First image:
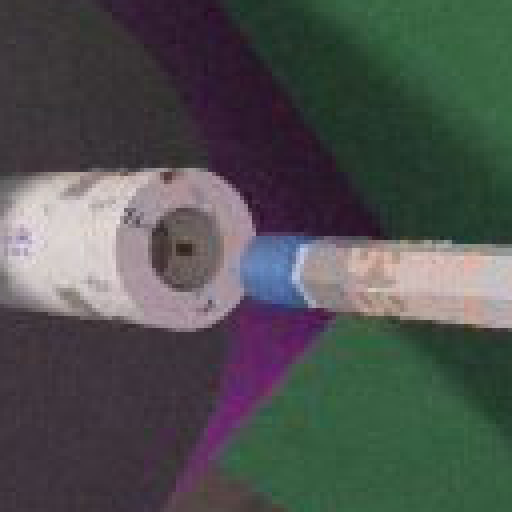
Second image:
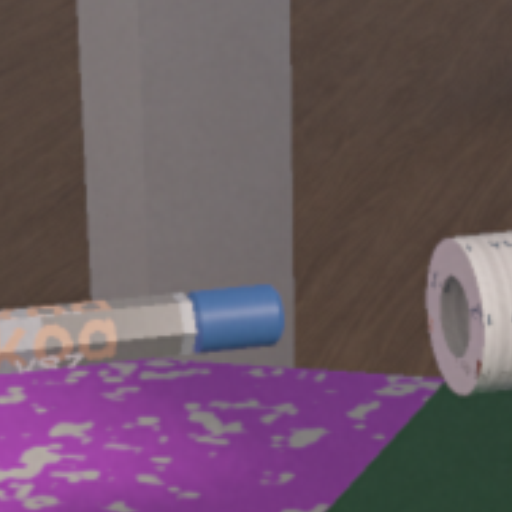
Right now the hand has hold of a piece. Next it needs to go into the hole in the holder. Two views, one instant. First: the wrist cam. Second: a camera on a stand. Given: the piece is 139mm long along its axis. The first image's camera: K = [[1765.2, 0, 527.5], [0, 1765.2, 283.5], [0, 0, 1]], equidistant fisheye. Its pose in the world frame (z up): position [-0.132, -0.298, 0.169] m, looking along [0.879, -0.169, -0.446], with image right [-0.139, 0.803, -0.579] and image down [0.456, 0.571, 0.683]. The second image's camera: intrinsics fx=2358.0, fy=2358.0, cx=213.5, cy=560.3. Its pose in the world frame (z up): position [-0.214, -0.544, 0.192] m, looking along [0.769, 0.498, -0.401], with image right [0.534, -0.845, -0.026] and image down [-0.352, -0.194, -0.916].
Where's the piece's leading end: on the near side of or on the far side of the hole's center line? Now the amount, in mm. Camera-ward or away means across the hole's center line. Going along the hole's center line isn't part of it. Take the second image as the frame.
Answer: 2.6 mm to the near side
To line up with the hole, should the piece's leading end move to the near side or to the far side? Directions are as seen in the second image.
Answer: far side
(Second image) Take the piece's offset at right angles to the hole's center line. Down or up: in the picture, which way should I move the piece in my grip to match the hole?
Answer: down
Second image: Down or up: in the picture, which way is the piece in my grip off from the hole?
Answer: up
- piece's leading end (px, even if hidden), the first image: (265, 267)
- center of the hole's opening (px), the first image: (186, 249)
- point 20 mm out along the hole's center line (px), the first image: (255, 252)
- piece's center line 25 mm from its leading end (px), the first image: (369, 275)
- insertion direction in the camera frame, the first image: [-0.64, -0.04, 0.77]
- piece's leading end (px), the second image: (276, 314)
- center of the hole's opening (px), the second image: (454, 317)
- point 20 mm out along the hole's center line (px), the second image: (332, 331)
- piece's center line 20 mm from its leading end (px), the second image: (148, 327)
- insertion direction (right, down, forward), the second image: [0.96, -0.13, 0.24]
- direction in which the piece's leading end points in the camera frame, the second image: [0.96, -0.12, 0.25]
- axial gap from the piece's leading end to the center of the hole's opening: 29.2 mm
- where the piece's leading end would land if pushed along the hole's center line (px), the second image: (458, 293)
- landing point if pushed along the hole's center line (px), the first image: (163, 261)
